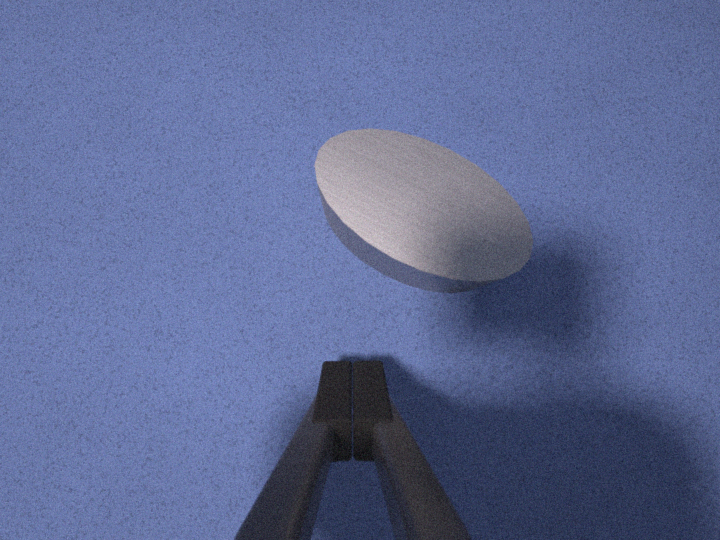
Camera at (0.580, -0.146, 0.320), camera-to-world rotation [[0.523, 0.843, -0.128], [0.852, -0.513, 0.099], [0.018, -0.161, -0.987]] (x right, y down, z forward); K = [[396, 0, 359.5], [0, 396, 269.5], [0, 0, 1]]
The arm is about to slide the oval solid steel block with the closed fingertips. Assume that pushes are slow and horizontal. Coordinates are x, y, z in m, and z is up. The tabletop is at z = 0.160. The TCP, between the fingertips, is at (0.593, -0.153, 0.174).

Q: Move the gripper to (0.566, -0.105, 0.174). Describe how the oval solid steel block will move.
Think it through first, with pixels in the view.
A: The push goes from (352, 376) to (424, 247).
In the view, it goes mostly up.
The center of mass is at (414, 218). Projected to the push's height, it's at (412, 222).
The push's line passes right of the center of mass.
Pushing up, right of the center of mass, turns it counterclockwise.
Answer: It slides, and turns counterclockwise by about 25° (seen from above).
